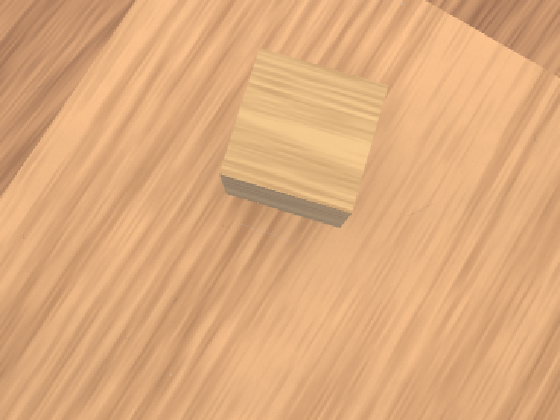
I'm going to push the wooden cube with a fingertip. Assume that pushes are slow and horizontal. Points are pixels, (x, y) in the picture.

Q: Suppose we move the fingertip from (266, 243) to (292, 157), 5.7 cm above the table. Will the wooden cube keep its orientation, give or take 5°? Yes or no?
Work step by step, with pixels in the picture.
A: In the picture, it goes mostly up.
The center of mass is at (301, 143). Projected to the push's height, it's at (304, 131).
The push's line passes through the center of mass.
Pushing up, through the center of mass, slides it with almost no turn.
Answer: Yes
